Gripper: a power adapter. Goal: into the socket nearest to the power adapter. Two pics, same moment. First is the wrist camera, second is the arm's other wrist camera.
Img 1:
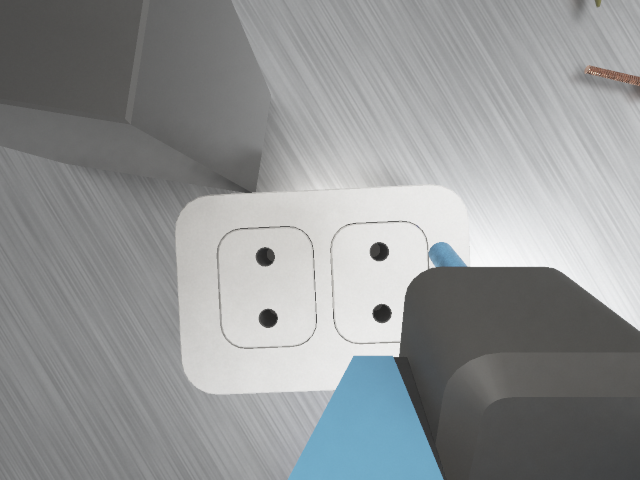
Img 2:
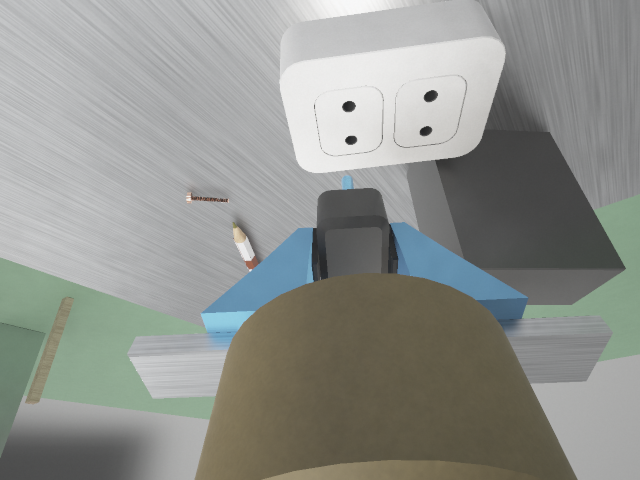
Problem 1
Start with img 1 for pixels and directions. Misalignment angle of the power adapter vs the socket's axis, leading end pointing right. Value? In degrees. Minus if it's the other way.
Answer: -1

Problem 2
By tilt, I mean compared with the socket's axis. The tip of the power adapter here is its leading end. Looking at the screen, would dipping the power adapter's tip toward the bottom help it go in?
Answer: Yes

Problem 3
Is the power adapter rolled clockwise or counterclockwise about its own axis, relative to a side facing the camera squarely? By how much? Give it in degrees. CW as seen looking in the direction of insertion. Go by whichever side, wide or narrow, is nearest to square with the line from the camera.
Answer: 31° clockwise

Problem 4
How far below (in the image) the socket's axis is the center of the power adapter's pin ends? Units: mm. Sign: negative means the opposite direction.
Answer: -2.4

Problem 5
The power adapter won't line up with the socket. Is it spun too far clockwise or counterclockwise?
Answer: It's spun 3° too far clockwise.

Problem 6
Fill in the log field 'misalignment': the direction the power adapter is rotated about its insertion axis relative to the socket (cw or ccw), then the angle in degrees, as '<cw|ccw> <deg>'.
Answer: cw 3
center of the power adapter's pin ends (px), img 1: [433, 296]
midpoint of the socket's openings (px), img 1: [380, 282]
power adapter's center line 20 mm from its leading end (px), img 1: [471, 366]
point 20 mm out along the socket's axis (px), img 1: [390, 292]
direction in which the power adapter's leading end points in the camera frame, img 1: [-0.01, -0.37, 0.93]
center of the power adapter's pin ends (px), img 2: [347, 201]
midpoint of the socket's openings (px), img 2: [350, 124]
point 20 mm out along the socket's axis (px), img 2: [354, 155]
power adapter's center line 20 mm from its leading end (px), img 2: [350, 229]
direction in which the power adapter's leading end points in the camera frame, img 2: [0.00, -0.58, 0.81]
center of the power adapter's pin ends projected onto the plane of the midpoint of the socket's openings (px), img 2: [340, 129]
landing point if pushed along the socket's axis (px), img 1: [396, 274]
